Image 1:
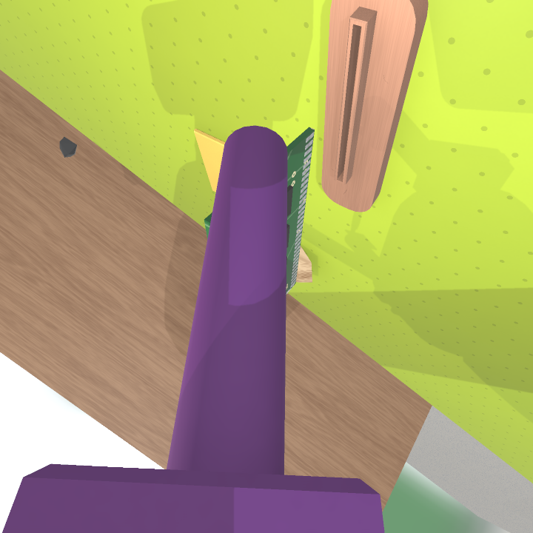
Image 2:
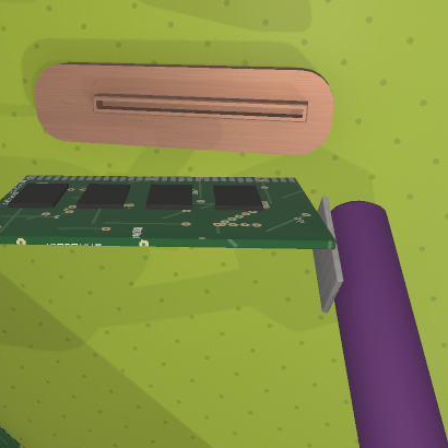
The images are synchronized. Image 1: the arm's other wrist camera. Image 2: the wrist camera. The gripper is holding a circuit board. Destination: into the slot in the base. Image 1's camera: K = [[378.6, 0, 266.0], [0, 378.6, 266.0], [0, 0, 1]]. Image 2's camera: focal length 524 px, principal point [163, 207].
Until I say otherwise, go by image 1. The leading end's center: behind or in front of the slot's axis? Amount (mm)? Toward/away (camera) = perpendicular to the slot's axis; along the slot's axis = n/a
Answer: in front, 3.8 mm
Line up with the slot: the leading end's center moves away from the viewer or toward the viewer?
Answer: away
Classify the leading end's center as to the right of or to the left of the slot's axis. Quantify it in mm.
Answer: right, 8.4 mm
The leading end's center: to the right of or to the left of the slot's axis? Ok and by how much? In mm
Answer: right, 8.4 mm
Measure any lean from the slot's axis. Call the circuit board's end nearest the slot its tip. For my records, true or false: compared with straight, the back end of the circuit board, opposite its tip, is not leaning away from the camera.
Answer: True
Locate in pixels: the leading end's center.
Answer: [301, 221]
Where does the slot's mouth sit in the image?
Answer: [346, 119]
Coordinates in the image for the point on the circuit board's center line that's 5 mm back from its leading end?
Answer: [292, 231]
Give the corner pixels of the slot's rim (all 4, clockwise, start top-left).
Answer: [353, 24], [361, 26], [342, 181], [336, 179]
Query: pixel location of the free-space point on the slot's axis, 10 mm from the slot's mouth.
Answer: [332, 137]
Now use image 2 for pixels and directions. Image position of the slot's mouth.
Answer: [194, 108]
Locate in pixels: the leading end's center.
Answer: [159, 179]
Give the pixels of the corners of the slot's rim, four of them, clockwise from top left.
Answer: [96, 100], [302, 109], [301, 118], [96, 108]
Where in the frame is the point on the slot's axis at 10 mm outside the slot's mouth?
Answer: [188, 114]
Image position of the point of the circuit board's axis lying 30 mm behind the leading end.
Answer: [149, 224]
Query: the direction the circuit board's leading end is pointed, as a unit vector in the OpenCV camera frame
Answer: [0.05, -0.34, 0.94]
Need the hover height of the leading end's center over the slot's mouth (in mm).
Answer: 45.9 mm
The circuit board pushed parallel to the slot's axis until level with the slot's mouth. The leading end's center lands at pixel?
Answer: [194, 137]
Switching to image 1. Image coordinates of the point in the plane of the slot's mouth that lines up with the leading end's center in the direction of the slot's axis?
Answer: [370, 128]
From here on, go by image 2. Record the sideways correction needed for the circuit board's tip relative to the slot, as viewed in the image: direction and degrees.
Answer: Right, 11°
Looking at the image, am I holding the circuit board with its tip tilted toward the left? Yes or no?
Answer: Yes
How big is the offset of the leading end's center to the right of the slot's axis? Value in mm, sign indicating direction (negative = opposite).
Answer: +0.2
